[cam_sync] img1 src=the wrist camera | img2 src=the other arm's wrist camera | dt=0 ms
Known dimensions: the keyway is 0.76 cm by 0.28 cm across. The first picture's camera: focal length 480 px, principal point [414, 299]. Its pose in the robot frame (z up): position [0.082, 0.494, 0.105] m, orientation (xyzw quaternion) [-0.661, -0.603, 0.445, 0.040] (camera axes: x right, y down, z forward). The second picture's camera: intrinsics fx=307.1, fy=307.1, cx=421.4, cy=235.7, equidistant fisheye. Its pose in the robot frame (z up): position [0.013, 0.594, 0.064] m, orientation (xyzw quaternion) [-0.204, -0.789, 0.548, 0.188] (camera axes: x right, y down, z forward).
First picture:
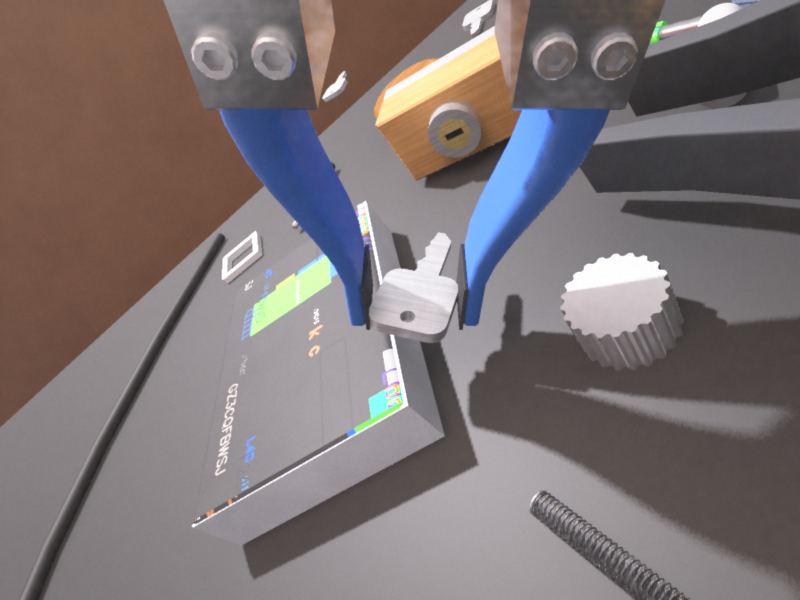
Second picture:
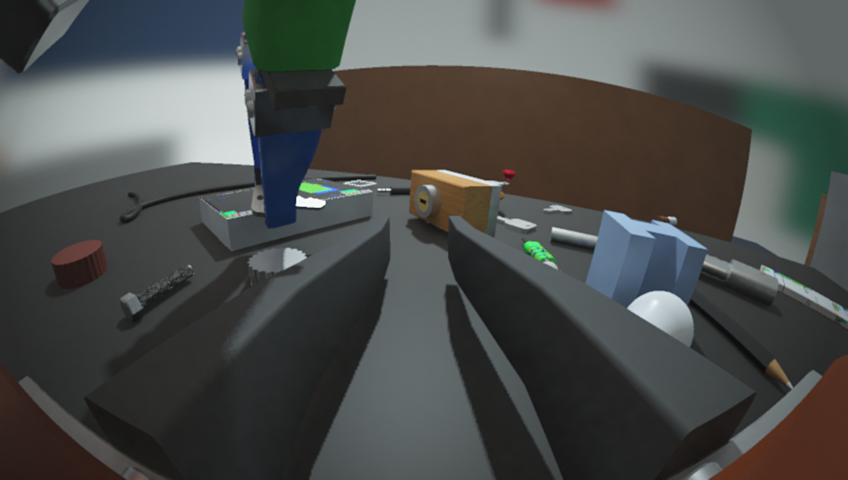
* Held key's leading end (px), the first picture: [441, 236]
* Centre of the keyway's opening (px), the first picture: [454, 134]
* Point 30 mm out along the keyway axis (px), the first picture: [448, 179]
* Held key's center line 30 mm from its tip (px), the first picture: [413, 306]
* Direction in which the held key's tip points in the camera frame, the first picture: [0.28, -0.71, 0.65]
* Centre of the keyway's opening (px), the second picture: [423, 201]
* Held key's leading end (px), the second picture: [324, 204]
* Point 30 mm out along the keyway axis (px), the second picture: [380, 204]
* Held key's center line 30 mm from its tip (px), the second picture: [270, 200]
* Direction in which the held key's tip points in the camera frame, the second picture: [0.88, 0.04, 0.47]
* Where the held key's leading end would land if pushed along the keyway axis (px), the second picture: [425, 197]
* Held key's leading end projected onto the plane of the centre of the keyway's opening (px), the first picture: [456, 123]
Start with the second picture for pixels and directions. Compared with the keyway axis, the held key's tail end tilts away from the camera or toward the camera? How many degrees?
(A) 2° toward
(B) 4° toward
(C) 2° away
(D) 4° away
D
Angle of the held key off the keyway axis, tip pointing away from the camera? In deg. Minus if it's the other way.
-4
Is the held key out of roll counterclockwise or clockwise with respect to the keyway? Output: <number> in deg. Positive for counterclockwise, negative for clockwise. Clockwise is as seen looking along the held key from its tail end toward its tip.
-32
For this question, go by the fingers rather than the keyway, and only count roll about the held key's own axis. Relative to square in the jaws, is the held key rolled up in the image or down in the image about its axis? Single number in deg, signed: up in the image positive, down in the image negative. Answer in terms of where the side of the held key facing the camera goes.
1
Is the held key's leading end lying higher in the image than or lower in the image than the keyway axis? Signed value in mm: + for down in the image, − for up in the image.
-3
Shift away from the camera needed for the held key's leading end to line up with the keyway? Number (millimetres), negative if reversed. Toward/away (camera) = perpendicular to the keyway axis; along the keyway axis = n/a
4
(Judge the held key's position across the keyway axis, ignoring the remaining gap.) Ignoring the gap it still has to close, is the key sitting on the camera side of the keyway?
Yes
